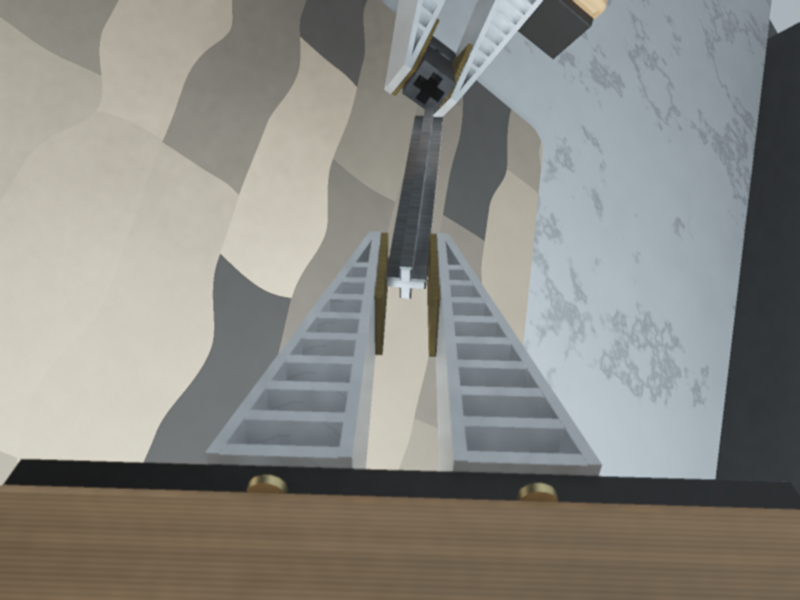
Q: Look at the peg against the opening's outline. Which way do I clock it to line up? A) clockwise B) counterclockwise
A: A

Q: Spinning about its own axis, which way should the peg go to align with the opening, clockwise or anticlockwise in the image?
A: It should go clockwise.

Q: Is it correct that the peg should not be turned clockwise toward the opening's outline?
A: No

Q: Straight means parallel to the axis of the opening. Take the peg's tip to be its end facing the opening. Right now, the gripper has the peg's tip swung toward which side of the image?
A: Right

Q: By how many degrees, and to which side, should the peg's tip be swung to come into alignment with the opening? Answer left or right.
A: 5 degrees, left

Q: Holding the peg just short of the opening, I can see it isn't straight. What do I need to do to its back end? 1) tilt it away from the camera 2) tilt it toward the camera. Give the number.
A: 2

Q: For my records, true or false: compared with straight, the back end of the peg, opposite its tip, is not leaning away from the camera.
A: False

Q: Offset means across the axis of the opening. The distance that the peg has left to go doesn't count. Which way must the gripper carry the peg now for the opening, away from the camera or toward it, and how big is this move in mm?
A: Toward the camera, 7.3 mm.

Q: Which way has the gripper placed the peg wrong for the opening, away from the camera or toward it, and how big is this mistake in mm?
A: Away from the camera, 7.3 mm.
